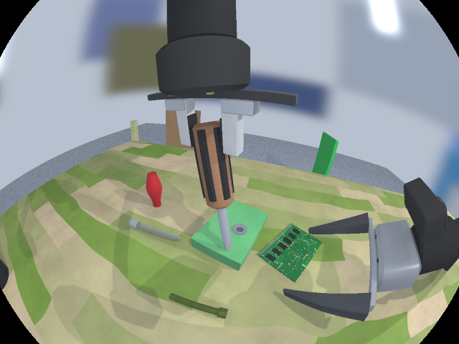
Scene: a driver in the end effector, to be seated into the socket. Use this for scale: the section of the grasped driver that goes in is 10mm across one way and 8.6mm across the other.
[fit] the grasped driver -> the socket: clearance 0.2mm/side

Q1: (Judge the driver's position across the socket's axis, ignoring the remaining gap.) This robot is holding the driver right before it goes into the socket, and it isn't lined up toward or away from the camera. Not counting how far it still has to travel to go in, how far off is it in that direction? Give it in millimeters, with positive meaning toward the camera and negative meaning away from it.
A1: +38.0 mm

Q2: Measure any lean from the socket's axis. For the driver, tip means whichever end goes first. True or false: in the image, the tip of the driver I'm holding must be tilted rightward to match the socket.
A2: False

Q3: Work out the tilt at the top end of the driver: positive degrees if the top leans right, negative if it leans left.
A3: -13°

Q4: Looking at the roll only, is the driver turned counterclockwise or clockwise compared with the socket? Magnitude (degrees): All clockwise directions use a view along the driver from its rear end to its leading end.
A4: Unclear from this view: somewhere between 32° clockwise and 13° counterclockwise. A closer look or another angle would help.

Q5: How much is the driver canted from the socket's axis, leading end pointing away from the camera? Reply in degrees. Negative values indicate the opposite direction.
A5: -6

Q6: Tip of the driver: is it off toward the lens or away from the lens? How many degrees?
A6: Toward the lens, 6°
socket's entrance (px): [239, 228]
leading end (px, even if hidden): [228, 247]
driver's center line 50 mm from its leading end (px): [221, 211]
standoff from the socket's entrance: 5.8 mm
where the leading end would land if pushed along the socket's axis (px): [227, 249]
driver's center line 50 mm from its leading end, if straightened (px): [232, 215]
